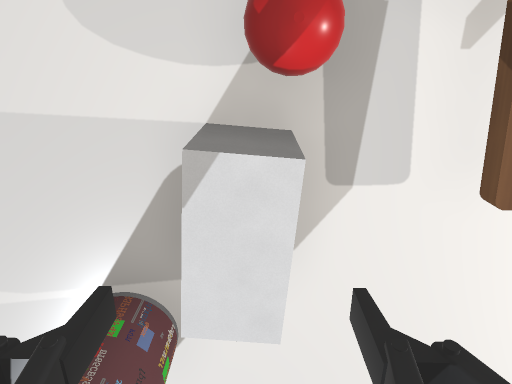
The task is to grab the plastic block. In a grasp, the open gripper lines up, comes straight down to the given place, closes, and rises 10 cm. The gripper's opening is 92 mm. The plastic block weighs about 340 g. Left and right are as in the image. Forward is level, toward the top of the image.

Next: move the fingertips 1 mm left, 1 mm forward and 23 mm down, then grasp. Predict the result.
The fingers miss it, and close on air.
